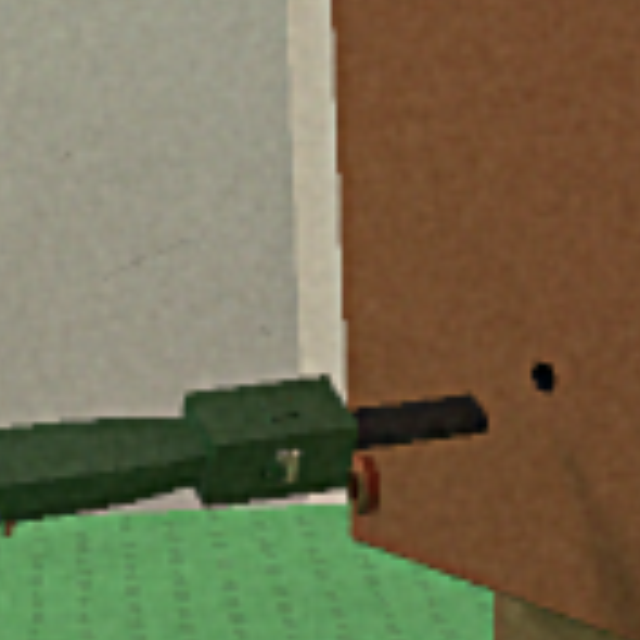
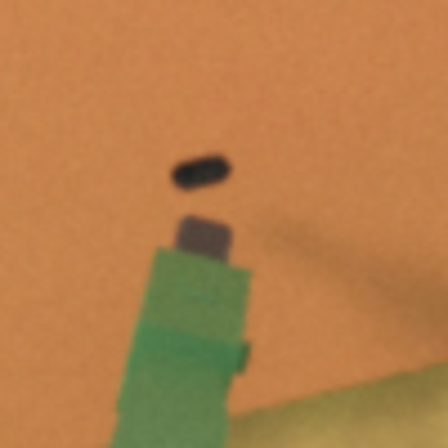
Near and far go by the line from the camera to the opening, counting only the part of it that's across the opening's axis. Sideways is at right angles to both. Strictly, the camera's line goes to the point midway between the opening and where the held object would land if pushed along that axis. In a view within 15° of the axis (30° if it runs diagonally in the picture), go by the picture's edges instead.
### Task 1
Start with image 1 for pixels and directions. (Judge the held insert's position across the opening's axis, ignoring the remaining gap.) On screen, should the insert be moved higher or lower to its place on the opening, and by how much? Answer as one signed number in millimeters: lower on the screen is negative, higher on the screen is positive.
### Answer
+2.3 mm
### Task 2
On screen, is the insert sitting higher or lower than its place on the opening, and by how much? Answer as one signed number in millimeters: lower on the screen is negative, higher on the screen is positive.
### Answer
-2.3 mm
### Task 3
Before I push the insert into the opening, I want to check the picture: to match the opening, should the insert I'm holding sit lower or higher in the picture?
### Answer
higher
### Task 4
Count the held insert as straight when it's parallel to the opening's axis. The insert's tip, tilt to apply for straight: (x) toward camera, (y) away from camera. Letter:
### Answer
x
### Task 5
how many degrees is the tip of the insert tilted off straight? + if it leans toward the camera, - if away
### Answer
-2.4°
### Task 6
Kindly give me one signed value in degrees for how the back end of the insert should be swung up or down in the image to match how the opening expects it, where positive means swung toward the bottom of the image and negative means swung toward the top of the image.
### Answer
-2.4°
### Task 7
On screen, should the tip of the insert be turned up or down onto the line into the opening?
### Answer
down
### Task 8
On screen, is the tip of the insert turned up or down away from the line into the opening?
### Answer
up
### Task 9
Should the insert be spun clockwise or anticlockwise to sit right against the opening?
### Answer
anticlockwise
